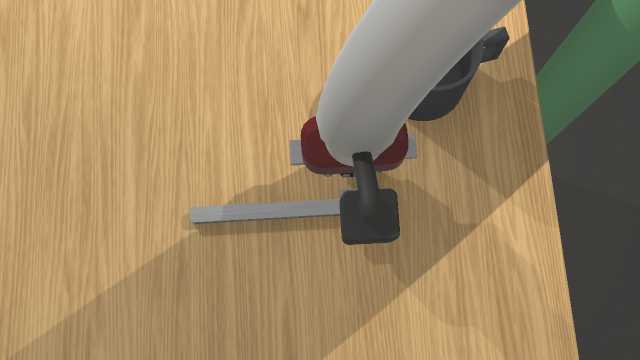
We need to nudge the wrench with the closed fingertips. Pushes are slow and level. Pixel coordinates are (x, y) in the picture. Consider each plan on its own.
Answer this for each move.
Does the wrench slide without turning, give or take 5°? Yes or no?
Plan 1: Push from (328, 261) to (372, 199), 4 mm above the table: No
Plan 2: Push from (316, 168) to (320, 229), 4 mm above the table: No
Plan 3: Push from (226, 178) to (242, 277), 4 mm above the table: No
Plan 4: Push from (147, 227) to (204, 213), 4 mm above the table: Yes
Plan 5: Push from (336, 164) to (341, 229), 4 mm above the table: No
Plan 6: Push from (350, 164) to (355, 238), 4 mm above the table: No
